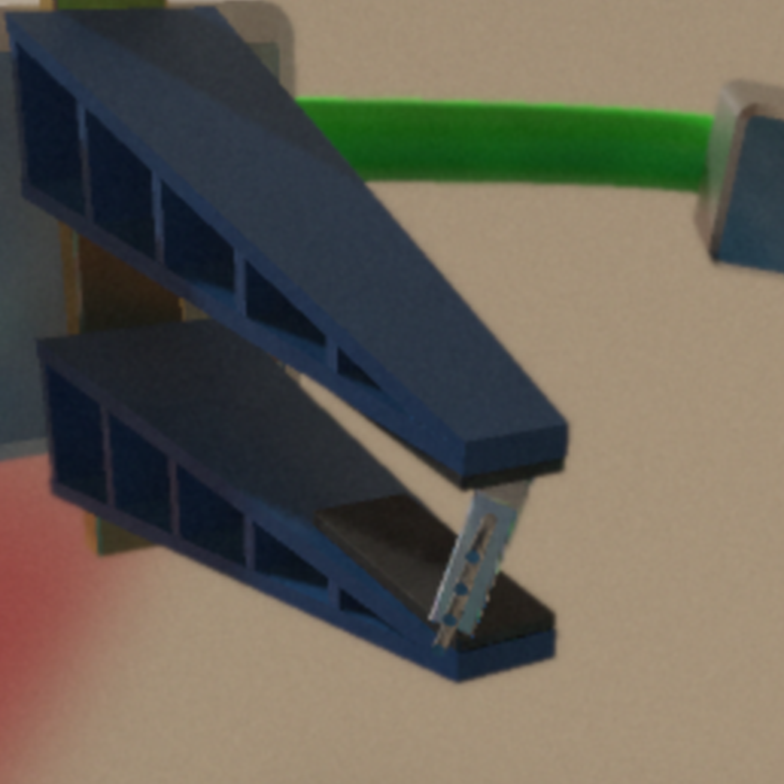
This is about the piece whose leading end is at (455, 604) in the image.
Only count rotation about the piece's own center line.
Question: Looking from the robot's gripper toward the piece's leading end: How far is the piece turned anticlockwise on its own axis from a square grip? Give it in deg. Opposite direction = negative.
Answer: 16.1
